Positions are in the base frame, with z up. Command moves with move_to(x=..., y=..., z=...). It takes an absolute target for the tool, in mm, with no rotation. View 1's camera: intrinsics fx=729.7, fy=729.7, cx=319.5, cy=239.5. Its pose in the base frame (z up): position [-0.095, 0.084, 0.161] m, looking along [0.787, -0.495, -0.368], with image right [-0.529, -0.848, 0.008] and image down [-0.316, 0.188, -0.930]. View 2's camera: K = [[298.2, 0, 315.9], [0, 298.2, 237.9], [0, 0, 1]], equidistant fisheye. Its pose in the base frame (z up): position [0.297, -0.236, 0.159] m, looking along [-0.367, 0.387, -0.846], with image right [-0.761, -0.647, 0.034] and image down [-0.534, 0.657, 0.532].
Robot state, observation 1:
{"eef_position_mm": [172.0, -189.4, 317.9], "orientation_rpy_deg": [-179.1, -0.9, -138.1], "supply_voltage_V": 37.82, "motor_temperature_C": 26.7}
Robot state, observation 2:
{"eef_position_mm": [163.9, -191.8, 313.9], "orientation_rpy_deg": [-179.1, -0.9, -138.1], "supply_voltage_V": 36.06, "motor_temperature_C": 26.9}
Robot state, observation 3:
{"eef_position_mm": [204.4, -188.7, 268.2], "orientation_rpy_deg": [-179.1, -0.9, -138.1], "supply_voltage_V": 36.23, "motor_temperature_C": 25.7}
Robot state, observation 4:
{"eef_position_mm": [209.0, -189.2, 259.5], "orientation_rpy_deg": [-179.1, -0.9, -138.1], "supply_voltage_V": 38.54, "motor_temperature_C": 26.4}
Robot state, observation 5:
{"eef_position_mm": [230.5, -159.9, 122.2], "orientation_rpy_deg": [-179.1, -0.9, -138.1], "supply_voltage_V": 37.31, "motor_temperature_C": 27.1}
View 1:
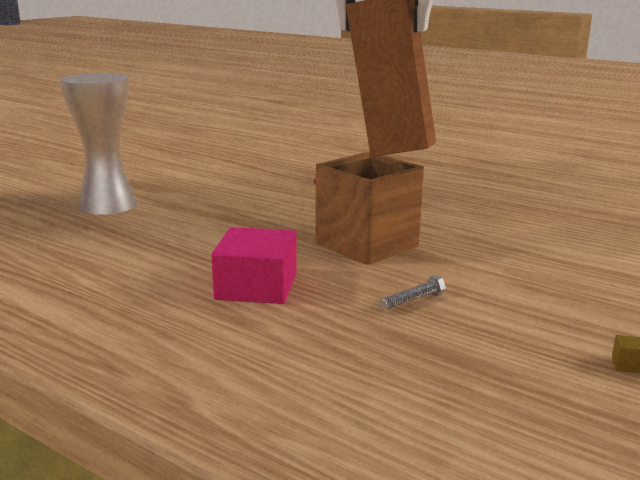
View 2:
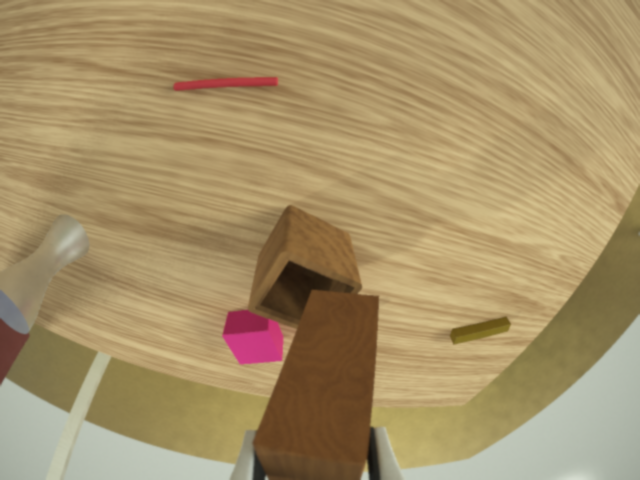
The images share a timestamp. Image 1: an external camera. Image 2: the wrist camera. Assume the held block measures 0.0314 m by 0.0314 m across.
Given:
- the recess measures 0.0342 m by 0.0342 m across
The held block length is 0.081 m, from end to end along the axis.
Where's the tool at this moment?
[230.5, -159.9, 122.2]
